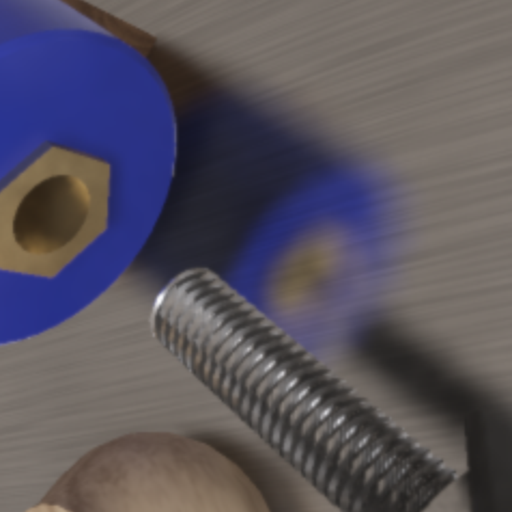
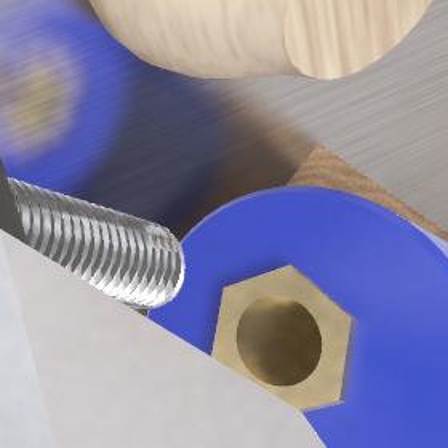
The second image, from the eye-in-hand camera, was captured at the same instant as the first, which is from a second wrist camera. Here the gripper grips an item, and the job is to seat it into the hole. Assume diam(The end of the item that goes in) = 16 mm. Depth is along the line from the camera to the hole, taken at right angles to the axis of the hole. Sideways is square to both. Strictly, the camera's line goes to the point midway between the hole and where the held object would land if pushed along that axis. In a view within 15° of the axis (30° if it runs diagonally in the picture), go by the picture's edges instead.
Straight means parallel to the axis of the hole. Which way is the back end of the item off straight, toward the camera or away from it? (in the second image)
Toward the camera, by 2°.
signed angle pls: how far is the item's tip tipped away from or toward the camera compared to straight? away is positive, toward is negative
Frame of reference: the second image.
+2°
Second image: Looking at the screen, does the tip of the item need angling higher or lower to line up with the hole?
Lower
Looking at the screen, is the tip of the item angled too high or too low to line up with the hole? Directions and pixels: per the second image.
Too high
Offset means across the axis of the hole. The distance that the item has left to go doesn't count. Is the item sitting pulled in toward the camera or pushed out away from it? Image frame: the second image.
Pushed out away from the camera, 11.4 mm.
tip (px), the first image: [184, 305]
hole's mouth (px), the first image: [51, 215]
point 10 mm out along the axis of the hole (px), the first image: [78, 241]
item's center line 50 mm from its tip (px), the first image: [380, 477]
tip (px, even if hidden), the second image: [148, 266]
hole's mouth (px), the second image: [277, 340]
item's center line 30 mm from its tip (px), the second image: [48, 239]
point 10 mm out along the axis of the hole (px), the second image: [250, 331]
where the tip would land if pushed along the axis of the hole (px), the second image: [229, 294]
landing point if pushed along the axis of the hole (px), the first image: [100, 226]
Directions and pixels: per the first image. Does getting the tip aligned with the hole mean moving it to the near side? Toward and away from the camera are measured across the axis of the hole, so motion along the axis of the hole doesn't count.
yes
